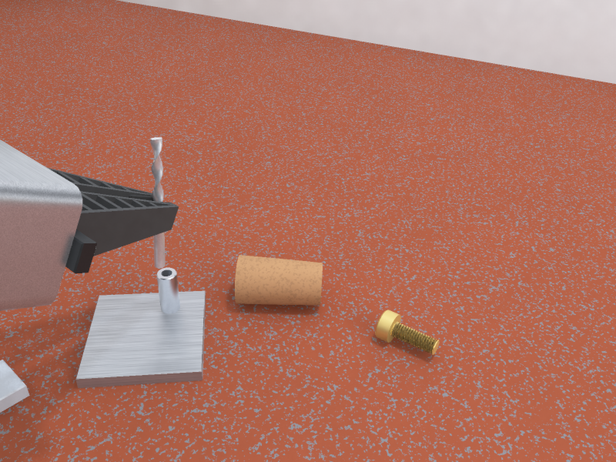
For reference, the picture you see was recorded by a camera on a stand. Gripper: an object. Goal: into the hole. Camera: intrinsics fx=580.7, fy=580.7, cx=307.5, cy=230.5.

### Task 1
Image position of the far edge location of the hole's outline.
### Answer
(166, 269)
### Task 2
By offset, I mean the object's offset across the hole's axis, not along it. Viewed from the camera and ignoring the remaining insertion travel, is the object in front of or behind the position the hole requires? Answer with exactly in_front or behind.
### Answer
in_front
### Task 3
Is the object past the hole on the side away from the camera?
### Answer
No
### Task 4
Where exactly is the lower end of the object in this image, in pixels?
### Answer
(159, 266)
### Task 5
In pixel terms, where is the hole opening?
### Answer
(166, 273)
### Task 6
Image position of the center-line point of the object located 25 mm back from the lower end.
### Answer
(158, 221)
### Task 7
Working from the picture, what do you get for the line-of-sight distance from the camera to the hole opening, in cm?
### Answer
29.8 cm
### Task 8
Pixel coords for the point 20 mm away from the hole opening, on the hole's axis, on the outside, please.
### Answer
(162, 239)
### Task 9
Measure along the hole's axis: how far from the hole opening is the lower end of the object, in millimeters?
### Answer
6.4 mm
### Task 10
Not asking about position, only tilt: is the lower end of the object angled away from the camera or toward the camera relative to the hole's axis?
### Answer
toward
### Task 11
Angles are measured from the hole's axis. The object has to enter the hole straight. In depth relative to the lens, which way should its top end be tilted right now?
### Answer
Toward the lens
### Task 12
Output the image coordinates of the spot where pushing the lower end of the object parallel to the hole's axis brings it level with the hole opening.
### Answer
(161, 276)
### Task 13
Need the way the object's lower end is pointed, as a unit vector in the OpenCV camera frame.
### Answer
[-0.10, 0.86, 0.50]
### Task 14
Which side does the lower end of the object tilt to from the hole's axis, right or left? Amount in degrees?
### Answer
4.4 degrees left
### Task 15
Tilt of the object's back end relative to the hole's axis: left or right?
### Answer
right
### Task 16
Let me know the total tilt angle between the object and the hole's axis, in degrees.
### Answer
4.9
